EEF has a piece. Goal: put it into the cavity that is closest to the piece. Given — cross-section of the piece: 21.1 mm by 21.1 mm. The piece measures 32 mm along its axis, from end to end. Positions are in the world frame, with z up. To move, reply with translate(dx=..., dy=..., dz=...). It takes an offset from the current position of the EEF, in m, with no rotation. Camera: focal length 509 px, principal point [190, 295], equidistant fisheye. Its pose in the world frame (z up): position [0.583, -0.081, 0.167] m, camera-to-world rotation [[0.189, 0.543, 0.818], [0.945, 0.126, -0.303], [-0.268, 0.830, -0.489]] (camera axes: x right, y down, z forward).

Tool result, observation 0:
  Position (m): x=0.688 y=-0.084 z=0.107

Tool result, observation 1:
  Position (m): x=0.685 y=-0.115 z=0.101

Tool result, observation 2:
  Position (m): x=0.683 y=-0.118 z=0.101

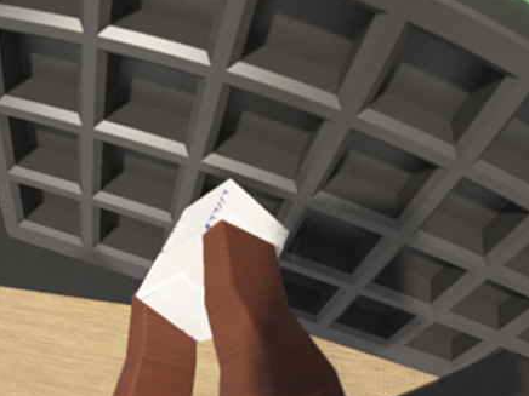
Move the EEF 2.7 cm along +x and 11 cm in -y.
translate(dx=0.027, dy=-0.110, dz=0.000)
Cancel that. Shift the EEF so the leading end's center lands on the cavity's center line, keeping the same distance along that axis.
translate(dx=0.004, dy=-0.002, dz=0.000)
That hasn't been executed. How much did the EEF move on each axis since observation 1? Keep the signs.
x=-0.002 y=-0.003 z=0.000
